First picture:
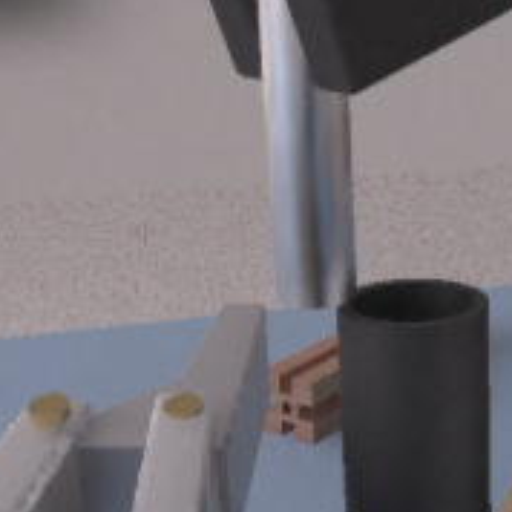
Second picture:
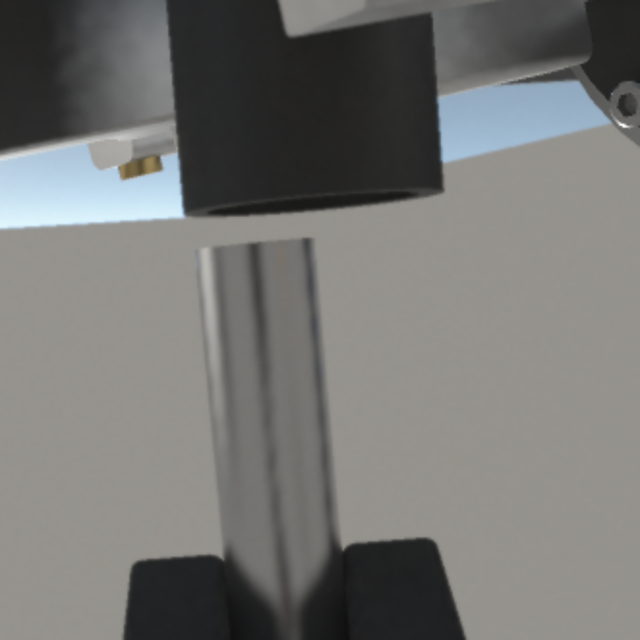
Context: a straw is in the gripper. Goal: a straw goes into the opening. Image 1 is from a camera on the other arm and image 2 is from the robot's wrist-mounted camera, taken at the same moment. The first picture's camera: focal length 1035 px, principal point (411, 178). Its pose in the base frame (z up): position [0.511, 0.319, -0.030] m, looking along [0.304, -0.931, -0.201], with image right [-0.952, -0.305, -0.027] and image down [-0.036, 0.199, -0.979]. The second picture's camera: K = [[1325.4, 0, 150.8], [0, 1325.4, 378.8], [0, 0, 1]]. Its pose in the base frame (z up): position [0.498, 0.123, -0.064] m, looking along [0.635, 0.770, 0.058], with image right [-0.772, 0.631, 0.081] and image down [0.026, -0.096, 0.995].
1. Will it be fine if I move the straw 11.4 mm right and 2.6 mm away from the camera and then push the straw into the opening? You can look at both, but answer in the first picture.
Yes. It's already straight, so go ahead.
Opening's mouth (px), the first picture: (412, 301)
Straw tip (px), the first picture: (316, 295)
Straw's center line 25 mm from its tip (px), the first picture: (306, 84)
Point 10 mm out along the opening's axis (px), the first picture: (410, 221)
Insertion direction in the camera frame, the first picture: [0.03, 0.98, 0.20]
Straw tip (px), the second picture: (254, 244)
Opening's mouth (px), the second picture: (312, 204)
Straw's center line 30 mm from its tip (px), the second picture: (287, 611)
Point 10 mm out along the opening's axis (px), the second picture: (322, 343)
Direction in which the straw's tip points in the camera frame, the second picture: [-0.10, -0.99, -0.07]
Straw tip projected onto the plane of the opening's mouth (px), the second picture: (252, 217)
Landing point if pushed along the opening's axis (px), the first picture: (317, 312)
